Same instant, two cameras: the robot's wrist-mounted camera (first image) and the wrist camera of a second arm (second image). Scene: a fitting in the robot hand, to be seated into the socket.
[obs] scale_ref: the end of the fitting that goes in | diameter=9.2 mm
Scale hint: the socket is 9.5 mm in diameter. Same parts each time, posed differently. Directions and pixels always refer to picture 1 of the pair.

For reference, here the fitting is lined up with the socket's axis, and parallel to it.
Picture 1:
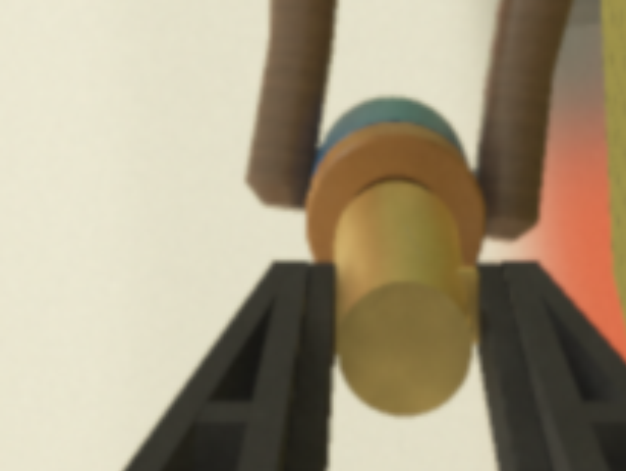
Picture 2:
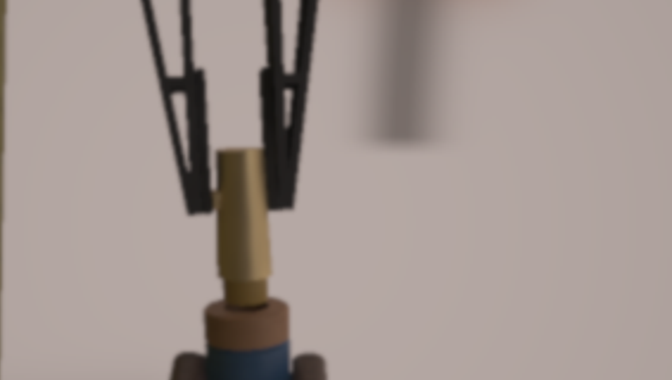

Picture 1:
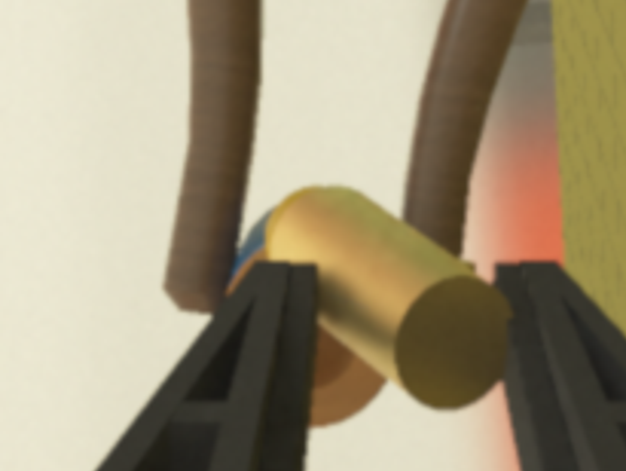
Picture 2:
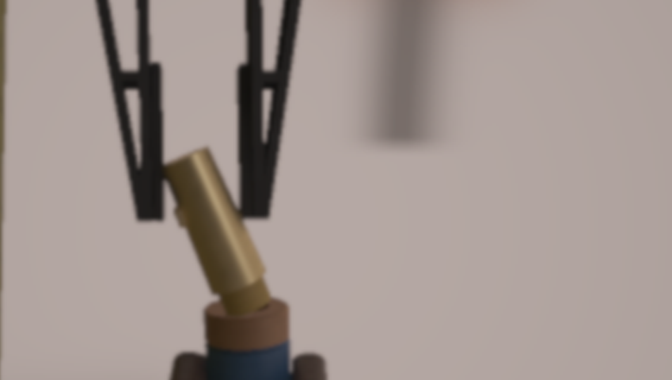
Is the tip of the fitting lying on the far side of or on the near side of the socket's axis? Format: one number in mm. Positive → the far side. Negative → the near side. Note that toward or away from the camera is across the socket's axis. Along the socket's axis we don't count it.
-11
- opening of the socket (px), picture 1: (308, 340)
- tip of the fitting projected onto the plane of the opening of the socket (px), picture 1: (311, 224)
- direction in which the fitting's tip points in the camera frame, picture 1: [-0.38, -0.02, 0.92]

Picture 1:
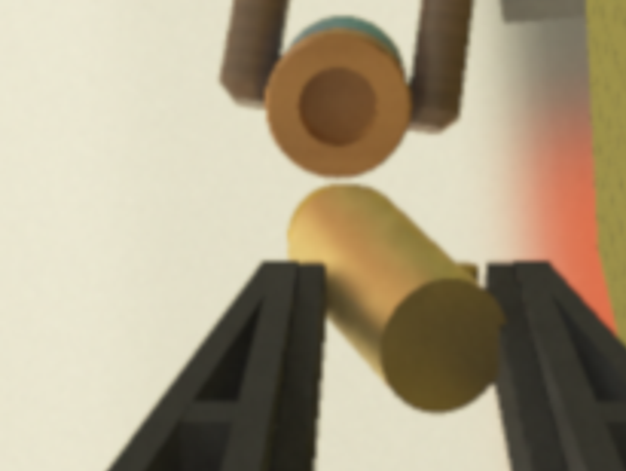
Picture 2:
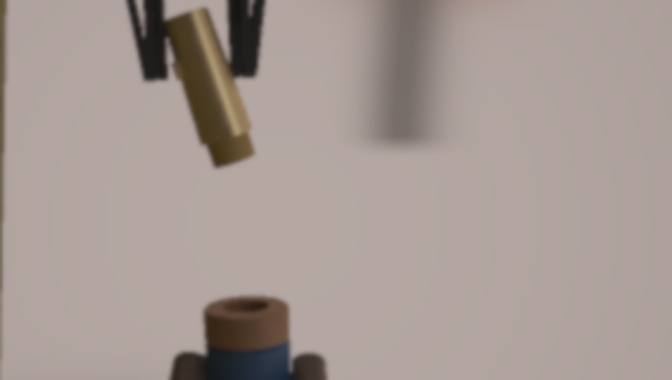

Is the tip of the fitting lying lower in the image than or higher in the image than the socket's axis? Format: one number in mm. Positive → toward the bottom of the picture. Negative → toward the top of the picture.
7

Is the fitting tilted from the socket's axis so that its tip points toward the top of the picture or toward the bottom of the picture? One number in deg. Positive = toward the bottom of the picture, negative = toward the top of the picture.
0
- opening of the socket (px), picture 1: (338, 106)
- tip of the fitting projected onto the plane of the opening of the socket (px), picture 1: (341, 163)
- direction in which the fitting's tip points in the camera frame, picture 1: [-0.28, -0.02, 0.96]
